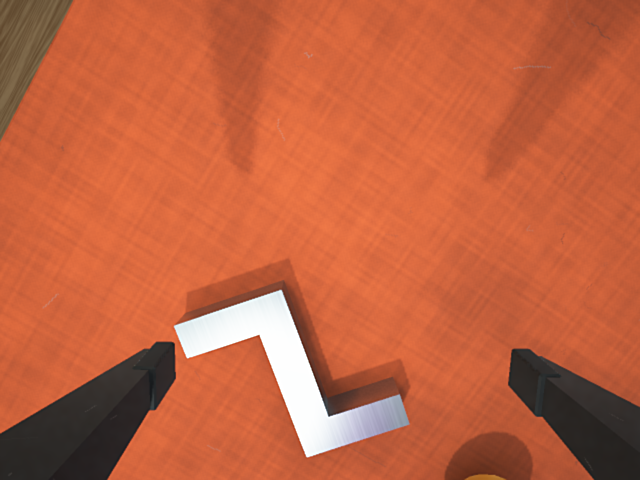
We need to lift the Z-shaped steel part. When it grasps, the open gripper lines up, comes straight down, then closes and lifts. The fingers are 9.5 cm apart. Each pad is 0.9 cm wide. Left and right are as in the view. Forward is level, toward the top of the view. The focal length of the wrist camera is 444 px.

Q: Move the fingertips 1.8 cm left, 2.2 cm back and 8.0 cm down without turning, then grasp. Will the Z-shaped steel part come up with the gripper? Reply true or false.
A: false
